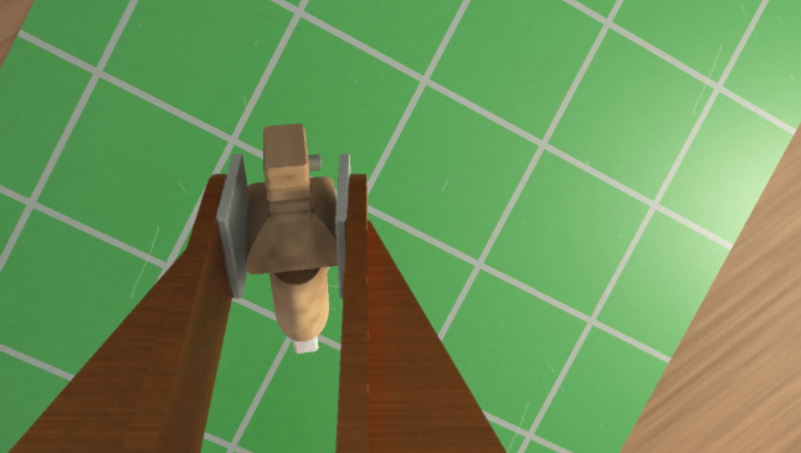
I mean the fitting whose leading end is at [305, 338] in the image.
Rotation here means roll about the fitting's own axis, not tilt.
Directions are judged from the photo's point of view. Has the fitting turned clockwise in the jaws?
No
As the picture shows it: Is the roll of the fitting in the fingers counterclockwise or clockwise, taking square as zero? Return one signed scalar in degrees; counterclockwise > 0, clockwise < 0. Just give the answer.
+8
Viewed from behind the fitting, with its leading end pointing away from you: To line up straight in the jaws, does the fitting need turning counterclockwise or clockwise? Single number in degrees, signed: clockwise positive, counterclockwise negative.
+8
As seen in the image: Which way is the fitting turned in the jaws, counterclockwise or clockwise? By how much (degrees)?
Counterclockwise, 8 degrees
